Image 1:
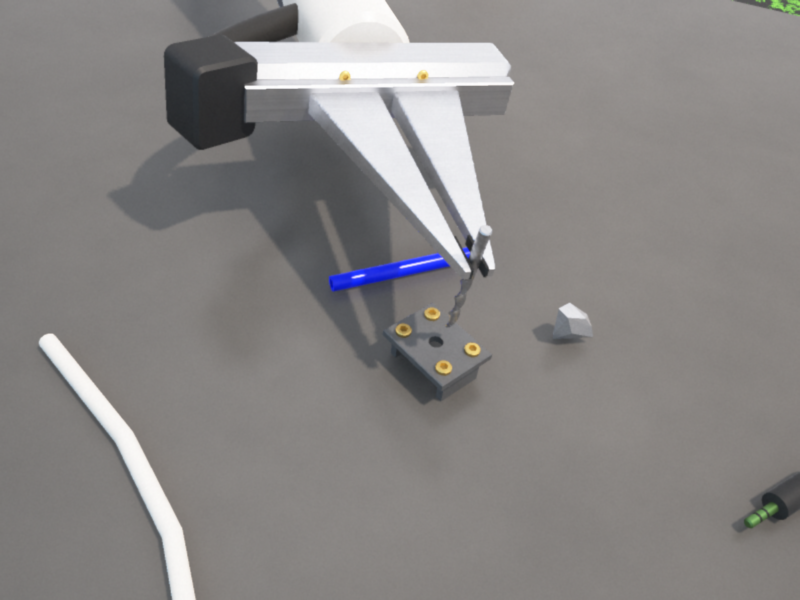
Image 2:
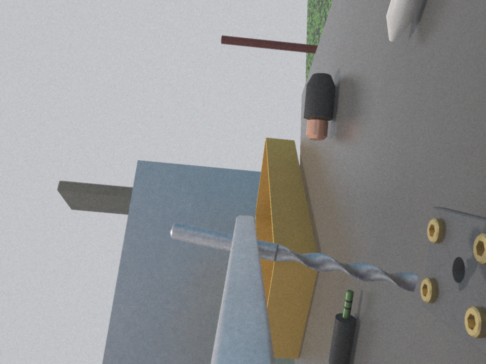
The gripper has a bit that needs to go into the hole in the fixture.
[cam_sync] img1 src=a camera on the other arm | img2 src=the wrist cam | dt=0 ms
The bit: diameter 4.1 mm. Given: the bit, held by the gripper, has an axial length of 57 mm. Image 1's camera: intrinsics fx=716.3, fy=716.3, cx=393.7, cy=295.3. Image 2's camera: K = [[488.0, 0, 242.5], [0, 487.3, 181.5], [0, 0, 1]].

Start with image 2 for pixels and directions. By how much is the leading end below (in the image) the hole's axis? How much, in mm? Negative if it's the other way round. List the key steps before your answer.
Leading end at (415, 283), hole at (458, 269)
Gap along the axis ≈ 8.5 mm
Pushed straight in, it lands at (452, 286)
Its miss has a component of 16.9 px down in the image
Scale that way ≈ 4.56 px/mm
Offset = 16.9 / 4.56 = 3.7 mm
Final answer: 3.7
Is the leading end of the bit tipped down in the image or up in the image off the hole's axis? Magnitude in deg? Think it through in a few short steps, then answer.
Leading end at (415, 283)
50 mm back along its center line: (201, 236)
If it were straight, that would be at (192, 263)
The difference has a component of 28.5 px up in the image
At about 4.4 px/mm, that's 28.5 / 4.4 = 6.5 mm
Its back end leans asin(6.5 / 50) = 7° that way, so its leading end points down in the image
Final answer: 7° down
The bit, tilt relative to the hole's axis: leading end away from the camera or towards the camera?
Towards
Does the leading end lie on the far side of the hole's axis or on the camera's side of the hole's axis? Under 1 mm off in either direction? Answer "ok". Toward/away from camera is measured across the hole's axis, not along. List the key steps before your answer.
Image 2: leading end at (415, 283), hole at (458, 269)
Image 1: leading end at (450, 324), hole at (435, 341)
Let g be the gap along the axis, d the offset away from image 2's camera, and s the offset downward in image 2
s ≈ 3.7 mm
In image 2 it looks 8.7 mm out along the axis: 0.89 g + 0.45 d - 0.01 s = 8.7
In image 1 it looks 4.0 mm across the axis (right is positive): 0.88 d + 0.47 s = 4.0
Solving: g = 8.5 mm, d = 2.6 mm
Final answer: Far side
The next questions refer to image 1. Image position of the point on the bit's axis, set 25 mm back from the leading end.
(464, 287)
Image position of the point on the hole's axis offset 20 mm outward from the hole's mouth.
(442, 305)
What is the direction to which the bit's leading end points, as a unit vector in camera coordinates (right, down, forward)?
[-0.13, 0.54, 0.83]
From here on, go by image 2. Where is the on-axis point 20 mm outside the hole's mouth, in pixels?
(369, 262)
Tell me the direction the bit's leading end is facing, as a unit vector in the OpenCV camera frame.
[0.97, 0.19, -0.15]
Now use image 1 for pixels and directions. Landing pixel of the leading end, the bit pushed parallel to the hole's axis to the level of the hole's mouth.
(447, 339)
